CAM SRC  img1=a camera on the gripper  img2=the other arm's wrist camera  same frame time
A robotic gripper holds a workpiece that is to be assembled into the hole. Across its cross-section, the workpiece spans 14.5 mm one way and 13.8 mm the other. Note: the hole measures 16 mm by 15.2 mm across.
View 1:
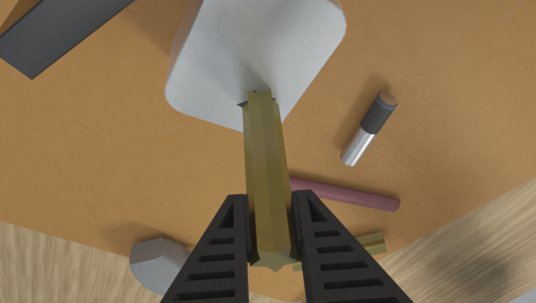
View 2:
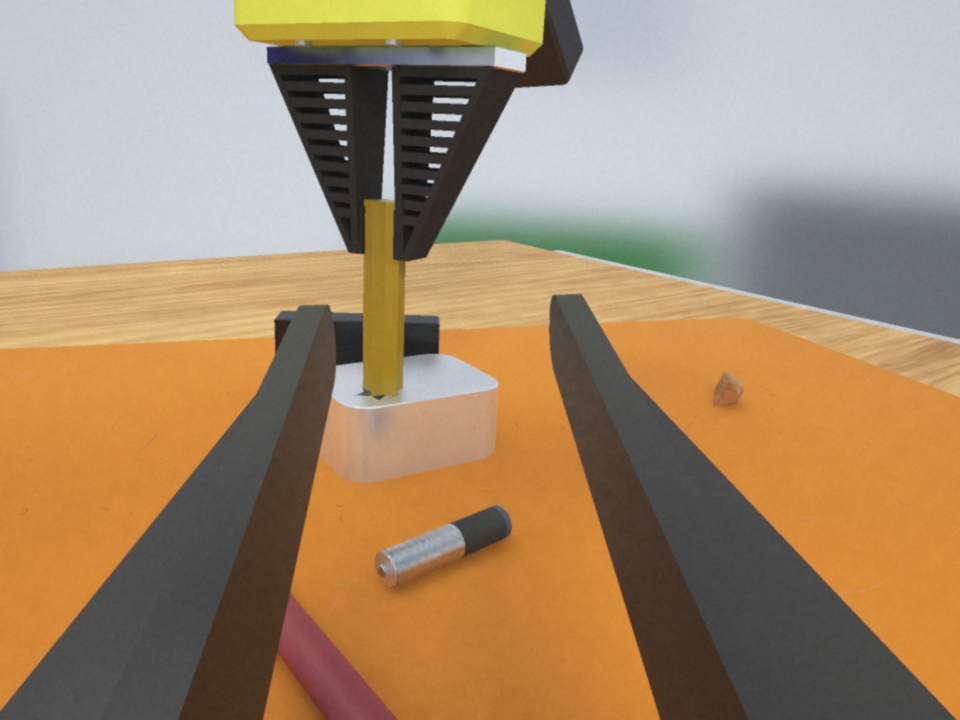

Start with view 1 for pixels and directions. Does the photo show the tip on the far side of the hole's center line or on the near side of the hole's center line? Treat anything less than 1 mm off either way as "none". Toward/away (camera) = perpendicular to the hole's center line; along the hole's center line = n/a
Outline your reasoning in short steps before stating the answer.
View 1: tip at (260, 102), hole at (257, 106)
View 2: tip at (383, 390), hole at (376, 392)
Let g be the gap along the axis, d the offset away from view 1's camera, and s the offset to the right in view 1
s ≈ 1.3 mm
In view 1 it looks -1.5 mm out along the axis: 0.66 g + 0.76 d = -1.5
In view 2 it looks 0.5 mm out along the axis: 0.94 g - 0.28 d - 0.19 s = 0.5
Solving: g = 0.2 mm, d = -2.1 mm
=> Near side
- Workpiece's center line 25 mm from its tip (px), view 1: (264, 148)
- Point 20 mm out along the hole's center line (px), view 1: (260, 142)
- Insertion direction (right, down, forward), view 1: [-0.07, -0.73, 0.68]
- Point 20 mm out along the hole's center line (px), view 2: (377, 338)
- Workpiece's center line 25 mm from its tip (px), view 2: (383, 324)
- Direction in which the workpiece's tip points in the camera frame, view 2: [-0.05, 0.95, 0.29]
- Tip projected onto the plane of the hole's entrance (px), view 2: (383, 391)
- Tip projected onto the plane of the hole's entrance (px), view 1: (260, 101)
